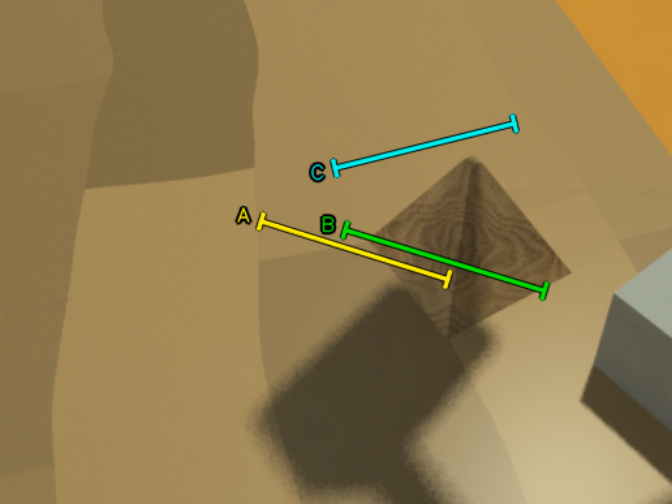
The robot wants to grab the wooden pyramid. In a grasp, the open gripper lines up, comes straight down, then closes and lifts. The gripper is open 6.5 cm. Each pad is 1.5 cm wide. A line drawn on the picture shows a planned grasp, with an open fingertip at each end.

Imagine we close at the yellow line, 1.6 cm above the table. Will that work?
No.
